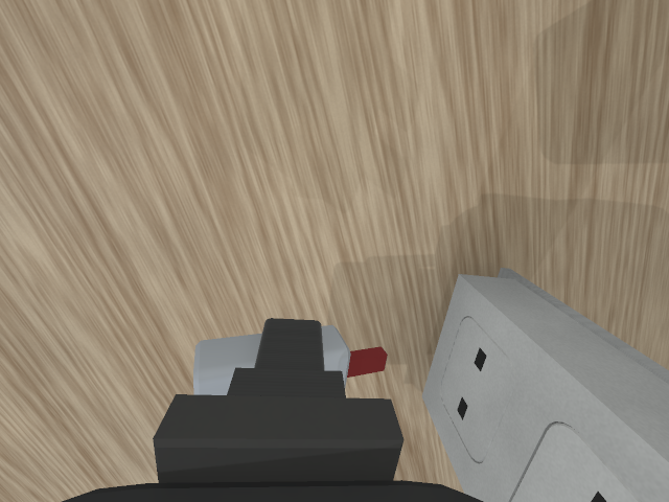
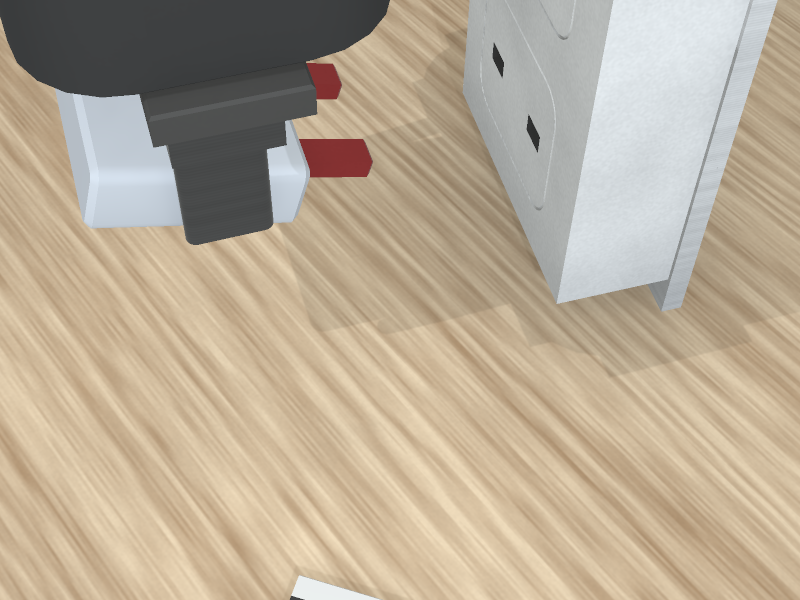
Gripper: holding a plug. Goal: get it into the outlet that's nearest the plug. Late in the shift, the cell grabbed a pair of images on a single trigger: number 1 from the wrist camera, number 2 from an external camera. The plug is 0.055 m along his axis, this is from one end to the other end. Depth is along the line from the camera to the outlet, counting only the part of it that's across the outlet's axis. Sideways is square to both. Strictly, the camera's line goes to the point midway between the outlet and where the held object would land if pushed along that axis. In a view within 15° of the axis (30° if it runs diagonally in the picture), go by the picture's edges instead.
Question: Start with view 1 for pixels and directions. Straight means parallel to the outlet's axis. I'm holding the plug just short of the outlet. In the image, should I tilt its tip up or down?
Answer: Down

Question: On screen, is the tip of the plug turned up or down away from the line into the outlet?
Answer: up

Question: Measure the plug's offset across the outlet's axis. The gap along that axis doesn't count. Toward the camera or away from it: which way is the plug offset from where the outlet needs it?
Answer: Toward

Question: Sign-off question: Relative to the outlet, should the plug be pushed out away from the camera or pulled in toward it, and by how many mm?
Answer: Out away from the camera, 1.6 mm

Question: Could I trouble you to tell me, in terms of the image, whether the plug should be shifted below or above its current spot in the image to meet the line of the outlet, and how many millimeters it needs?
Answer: Above, 1.5 mm

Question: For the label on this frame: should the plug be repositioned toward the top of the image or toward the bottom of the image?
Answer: Top

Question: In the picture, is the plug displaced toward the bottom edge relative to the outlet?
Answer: Yes

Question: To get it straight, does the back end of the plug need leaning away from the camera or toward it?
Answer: Away from the camera

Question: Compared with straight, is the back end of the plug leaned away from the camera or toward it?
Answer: Toward the camera
